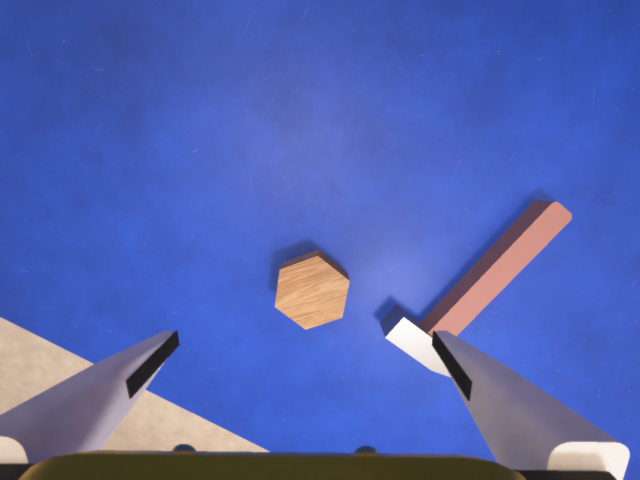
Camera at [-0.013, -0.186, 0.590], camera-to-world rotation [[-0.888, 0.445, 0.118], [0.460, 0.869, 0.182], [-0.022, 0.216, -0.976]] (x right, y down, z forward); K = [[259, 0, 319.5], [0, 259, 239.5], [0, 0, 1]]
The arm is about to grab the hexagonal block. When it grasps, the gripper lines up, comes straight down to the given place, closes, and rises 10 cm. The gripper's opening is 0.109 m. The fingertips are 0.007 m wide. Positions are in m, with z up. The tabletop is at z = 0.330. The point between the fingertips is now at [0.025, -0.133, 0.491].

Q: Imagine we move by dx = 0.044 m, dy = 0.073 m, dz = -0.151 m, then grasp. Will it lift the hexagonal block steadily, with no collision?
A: No
